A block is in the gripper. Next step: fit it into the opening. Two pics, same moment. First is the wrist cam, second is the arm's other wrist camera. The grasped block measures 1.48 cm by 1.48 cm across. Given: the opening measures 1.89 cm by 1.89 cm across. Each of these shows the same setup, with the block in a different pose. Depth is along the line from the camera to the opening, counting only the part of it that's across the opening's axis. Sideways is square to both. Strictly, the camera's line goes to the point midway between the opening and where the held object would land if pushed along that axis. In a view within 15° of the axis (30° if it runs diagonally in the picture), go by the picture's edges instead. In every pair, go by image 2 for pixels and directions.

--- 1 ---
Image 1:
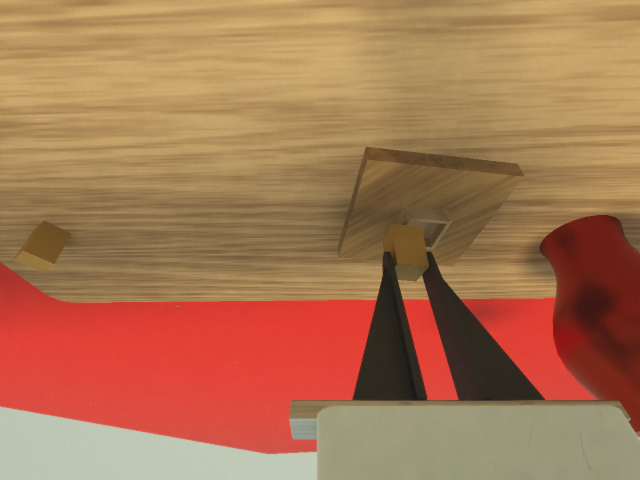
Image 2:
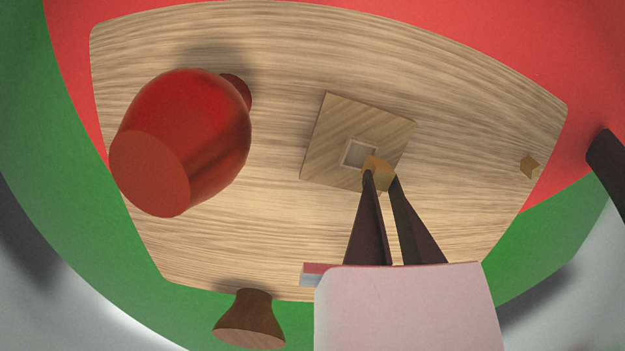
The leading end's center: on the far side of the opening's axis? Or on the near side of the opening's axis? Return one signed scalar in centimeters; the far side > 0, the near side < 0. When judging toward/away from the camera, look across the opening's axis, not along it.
+0.97

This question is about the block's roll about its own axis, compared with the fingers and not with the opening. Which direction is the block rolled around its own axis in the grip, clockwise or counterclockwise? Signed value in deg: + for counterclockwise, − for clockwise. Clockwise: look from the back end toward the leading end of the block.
-8

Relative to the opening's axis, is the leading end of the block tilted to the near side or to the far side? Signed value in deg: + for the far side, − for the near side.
+3

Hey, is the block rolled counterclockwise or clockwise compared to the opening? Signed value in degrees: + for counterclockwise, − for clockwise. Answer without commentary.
-1

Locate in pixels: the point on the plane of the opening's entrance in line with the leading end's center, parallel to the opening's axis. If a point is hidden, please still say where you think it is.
(372, 163)

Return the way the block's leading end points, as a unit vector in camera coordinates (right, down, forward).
[-0.06, -0.47, 0.88]

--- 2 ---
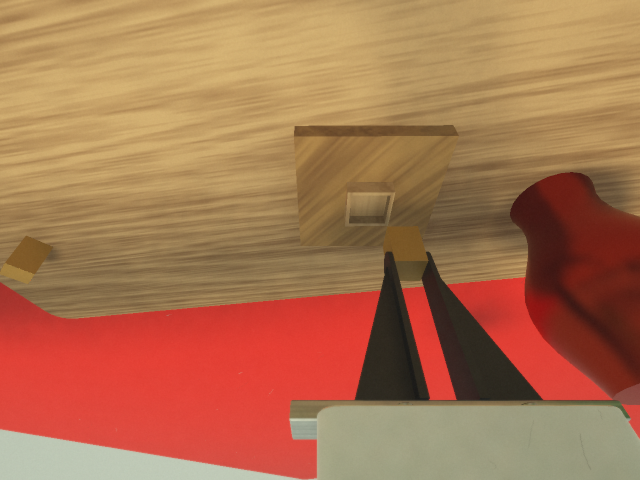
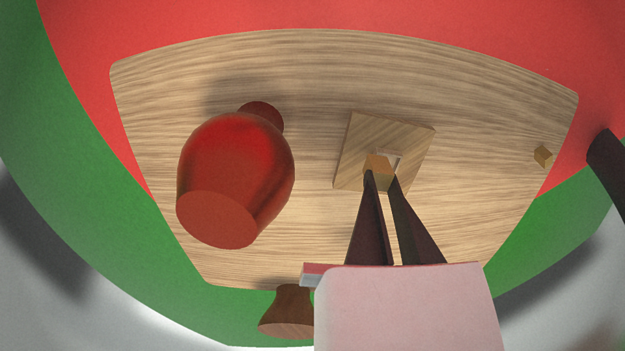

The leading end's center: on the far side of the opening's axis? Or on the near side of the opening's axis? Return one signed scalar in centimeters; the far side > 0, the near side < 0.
-1.52

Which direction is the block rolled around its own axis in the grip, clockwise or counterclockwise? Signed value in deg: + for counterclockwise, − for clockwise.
0

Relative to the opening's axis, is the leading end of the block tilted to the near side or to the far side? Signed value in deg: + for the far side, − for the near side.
-1

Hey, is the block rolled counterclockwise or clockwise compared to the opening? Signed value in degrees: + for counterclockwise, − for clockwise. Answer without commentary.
0

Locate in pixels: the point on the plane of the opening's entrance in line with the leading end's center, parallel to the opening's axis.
(371, 155)

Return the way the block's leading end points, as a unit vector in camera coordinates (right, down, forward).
[0.00, -0.60, 0.80]
